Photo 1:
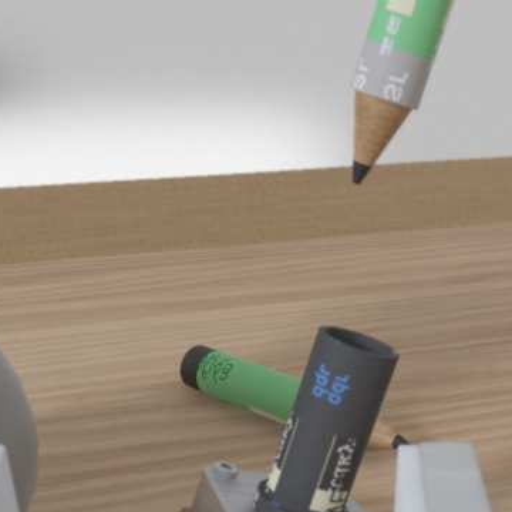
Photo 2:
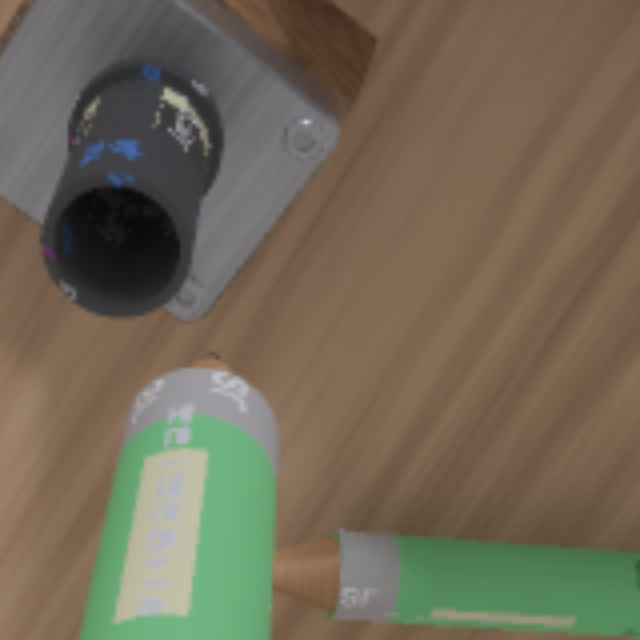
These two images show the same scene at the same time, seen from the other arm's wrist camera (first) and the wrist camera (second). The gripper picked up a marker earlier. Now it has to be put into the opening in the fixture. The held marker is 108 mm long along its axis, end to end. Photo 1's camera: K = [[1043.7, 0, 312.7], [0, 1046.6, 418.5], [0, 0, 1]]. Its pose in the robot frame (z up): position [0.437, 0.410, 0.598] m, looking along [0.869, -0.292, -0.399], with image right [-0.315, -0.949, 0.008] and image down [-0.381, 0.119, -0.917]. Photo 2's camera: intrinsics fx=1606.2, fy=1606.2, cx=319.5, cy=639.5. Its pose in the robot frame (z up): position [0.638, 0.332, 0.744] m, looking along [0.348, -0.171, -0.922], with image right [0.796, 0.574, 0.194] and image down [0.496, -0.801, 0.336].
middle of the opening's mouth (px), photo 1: (359, 341)
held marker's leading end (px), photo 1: (356, 183)
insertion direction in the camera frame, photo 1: [-0.31, 0.91, 0.28]
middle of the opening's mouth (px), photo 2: (116, 247)
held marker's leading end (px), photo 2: (212, 359)
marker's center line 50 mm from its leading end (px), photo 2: (183, 578)
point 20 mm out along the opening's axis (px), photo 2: (100, 305)
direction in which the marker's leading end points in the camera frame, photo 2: [0.00, -0.57, 0.82]
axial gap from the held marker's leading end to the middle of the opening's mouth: 35.4 mm
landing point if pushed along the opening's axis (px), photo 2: (226, 250)
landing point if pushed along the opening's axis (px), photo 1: (311, 318)
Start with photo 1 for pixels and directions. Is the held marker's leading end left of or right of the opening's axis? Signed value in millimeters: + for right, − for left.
-13.3
